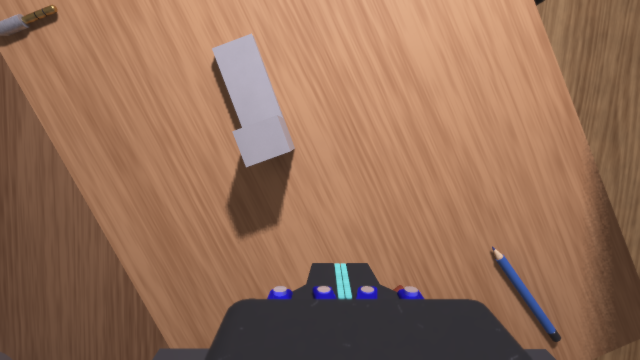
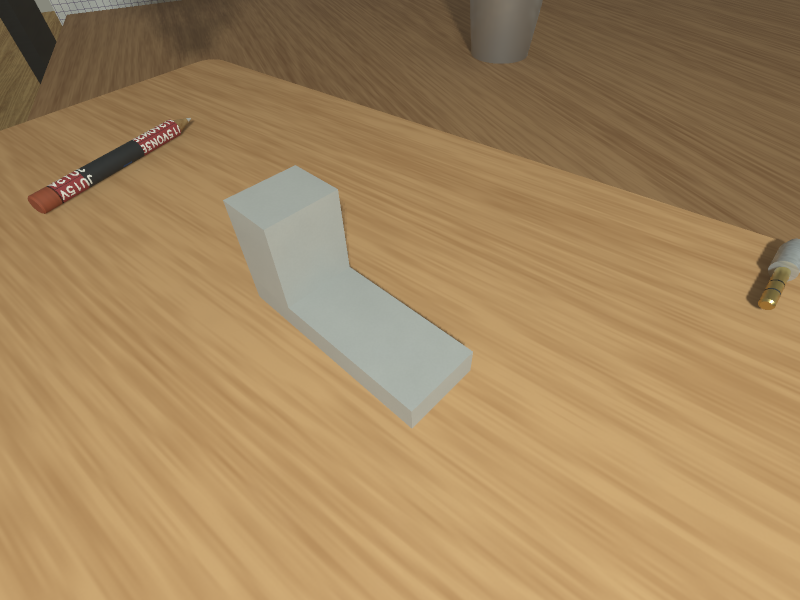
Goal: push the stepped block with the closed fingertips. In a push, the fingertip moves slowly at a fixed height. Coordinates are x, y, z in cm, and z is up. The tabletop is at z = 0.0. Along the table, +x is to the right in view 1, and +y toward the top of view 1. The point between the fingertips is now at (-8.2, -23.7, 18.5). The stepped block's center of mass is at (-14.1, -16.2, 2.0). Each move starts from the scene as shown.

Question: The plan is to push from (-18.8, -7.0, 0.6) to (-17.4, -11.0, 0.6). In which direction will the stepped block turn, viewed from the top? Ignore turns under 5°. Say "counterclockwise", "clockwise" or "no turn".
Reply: no turn

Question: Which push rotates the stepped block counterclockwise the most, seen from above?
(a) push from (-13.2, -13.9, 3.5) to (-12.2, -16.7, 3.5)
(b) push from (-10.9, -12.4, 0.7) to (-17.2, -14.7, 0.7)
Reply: (b)

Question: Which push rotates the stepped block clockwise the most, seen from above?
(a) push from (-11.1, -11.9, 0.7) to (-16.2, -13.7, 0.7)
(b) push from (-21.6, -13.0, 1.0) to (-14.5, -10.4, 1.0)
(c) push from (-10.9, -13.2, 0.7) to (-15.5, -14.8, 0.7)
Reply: (b)

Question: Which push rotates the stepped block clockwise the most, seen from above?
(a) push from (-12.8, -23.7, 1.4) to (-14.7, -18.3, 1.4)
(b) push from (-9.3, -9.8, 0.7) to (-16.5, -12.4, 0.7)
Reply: (a)
